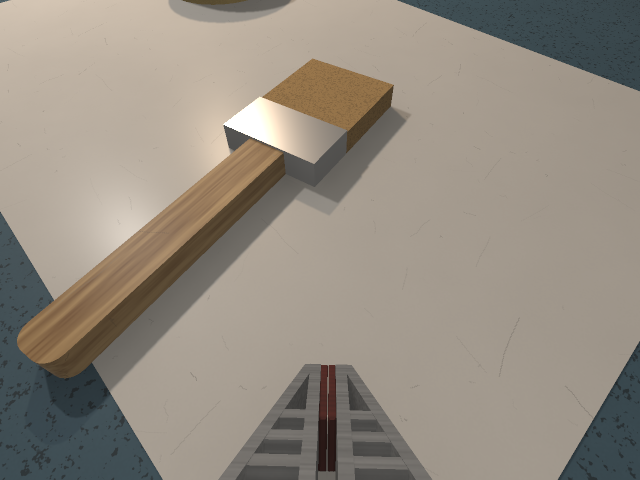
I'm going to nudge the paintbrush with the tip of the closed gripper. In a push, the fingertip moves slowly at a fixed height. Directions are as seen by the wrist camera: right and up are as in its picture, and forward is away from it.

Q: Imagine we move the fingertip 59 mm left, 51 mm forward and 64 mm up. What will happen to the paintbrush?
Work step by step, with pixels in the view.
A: The push goes from (327, 387) to (181, 183).
In the view, it goes mostly up.
The center of mass is at (267, 155).
The push's line passes left of the center of mass.
Pushing up, left of the center of mass, turns it clockwise.
Answer: It slides, and turns clockwise by about 20° (seen from above).
